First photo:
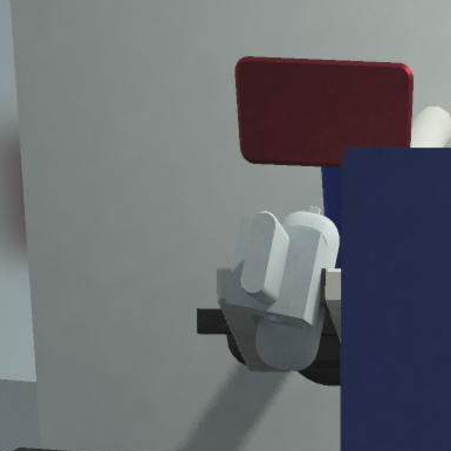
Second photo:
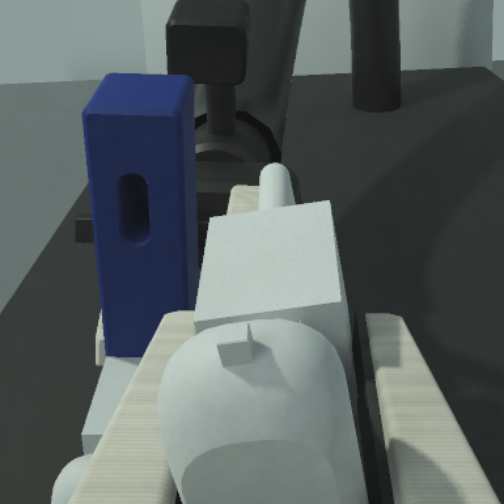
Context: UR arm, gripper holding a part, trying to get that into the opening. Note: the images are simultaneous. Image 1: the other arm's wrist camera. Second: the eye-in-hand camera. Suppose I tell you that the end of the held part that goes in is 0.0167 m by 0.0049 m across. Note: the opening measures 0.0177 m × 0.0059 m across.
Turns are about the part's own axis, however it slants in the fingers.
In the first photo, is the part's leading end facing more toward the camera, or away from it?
Toward

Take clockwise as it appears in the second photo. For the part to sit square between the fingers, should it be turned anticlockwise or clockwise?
Clockwise
